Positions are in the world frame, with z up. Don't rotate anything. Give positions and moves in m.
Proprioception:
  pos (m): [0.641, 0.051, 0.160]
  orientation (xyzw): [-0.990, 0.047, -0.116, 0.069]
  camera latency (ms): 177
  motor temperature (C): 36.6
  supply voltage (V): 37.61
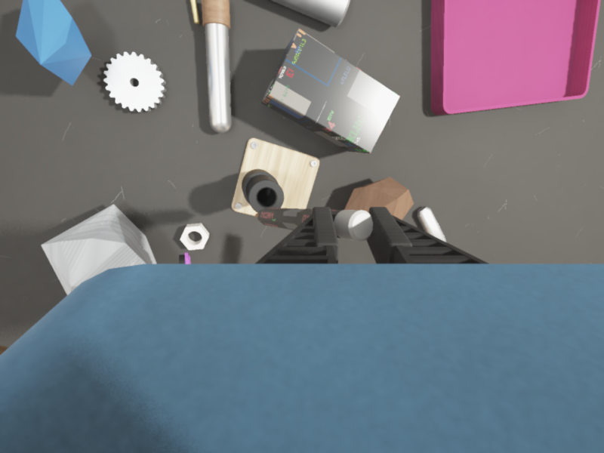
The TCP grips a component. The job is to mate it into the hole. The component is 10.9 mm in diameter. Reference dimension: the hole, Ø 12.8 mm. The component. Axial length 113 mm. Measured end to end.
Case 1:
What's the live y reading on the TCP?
0.051 m
